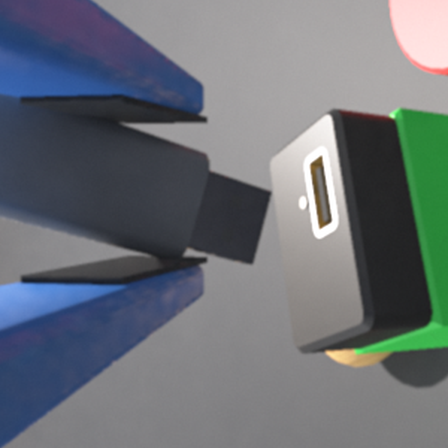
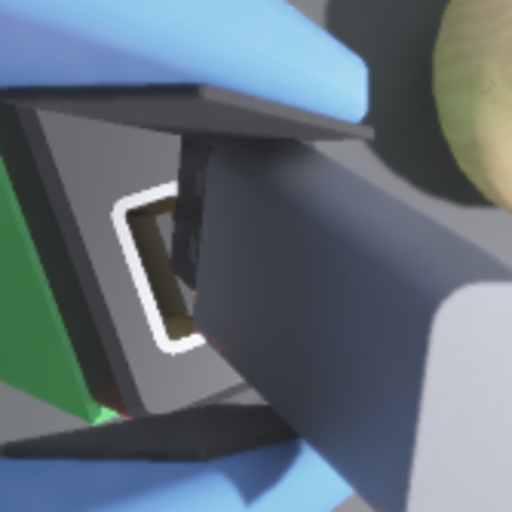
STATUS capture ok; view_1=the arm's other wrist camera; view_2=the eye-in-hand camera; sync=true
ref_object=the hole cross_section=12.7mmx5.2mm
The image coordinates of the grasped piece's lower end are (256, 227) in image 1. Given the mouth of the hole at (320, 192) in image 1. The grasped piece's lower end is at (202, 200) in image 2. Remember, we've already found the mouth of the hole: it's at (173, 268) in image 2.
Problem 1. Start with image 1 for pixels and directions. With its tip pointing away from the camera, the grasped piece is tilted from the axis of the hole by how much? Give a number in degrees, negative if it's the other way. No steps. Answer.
1

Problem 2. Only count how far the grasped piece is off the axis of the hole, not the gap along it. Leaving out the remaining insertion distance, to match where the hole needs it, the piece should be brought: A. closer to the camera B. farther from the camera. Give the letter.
B

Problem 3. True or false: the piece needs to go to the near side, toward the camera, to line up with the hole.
False

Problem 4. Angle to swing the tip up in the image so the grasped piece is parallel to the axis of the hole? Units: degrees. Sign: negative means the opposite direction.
14

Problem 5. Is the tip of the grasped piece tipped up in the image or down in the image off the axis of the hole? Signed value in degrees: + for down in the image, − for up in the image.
14

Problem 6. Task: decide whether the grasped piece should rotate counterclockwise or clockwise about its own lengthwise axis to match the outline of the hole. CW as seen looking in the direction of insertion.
counterclockwise

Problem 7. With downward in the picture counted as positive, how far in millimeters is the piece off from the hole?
+6.3 mm
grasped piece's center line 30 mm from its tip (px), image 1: (69, 171)
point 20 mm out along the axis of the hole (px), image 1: (212, 185)
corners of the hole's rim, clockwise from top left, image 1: (308, 163), (323, 152), (334, 222), (318, 232)
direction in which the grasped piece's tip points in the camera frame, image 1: [0.78, 0.28, 0.56]
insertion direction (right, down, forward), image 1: [0.82, 0.05, 0.57]
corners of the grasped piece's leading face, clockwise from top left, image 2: (181, 126), (236, 130), (221, 270), (168, 269)
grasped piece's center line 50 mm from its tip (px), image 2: (481, 418)
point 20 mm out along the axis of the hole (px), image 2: (255, 280)
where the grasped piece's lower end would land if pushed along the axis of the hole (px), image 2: (152, 198)
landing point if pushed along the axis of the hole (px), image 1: (325, 229)

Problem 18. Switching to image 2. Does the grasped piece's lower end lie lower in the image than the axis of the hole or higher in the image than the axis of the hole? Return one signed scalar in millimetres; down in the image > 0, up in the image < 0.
-6.1

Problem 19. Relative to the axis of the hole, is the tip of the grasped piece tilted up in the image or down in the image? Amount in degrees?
up, 14 deg

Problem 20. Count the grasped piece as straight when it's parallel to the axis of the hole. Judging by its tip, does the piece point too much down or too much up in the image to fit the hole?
up
